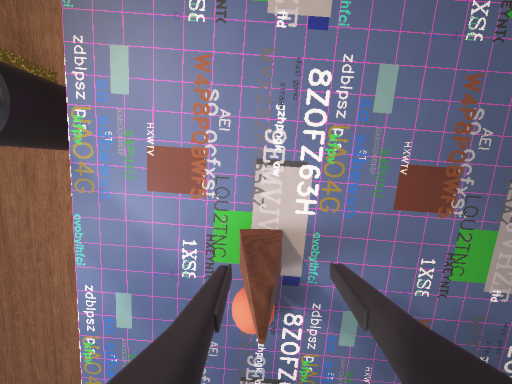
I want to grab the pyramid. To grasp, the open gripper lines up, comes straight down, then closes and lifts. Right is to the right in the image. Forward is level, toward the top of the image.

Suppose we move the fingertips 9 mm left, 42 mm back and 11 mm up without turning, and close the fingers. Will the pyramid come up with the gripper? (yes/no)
no

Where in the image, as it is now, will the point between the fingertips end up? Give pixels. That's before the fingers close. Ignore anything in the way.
(263, 356)

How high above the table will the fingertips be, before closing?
127 mm

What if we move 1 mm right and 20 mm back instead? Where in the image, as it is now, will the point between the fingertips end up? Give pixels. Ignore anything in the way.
(280, 304)

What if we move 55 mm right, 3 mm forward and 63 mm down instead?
(338, 228)
